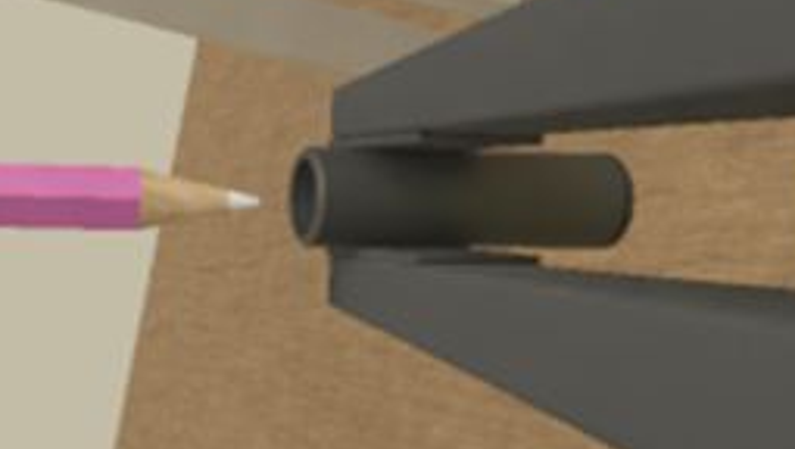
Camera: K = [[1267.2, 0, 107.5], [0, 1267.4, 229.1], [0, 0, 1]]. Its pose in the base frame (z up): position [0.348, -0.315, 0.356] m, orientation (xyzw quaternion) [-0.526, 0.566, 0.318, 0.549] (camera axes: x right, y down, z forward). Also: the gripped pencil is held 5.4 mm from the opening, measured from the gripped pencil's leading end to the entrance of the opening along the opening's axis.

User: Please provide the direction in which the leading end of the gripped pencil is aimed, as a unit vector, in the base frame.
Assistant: [0.15, -0.18, -0.97]
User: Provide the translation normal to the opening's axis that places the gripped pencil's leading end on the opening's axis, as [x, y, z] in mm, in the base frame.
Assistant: [0.2, -1.7, 0.2]
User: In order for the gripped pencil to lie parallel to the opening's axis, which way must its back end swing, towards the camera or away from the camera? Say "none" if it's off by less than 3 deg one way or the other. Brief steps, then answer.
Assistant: If it were straight, the gripped pencil would be seen about 73° from end-on
It's seen about 80° from end-on
Its back end leans 80 - 73 = 7° away from the camera, so its leading end points towards the camera
So: Towards
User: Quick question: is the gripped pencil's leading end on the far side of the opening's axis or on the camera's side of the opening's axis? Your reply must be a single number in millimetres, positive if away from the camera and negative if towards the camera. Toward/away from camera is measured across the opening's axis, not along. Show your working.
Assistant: Leading end at x=257, y=202, opening at x=303, y=197
Gap along the axis ≈ 5.4 mm
Pushed straight in, it lands at x=299, y=202
Its miss has a component of 4.2 px away from the camera
Scale that way ≈ 2.65 px/mm
Offset = 4.2 / 2.65 = 1.6 mm
So: 1.6
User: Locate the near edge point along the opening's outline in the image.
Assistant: x=317, y=197
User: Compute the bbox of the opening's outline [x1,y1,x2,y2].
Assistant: [290, 157, 317, 236]
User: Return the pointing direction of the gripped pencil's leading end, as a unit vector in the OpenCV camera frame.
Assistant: [1.00, 0.02, 0.07]
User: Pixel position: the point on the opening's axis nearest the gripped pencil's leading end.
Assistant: x=261, y=196
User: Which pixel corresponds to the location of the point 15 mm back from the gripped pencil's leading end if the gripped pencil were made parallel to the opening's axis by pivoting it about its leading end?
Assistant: x=141, y=201
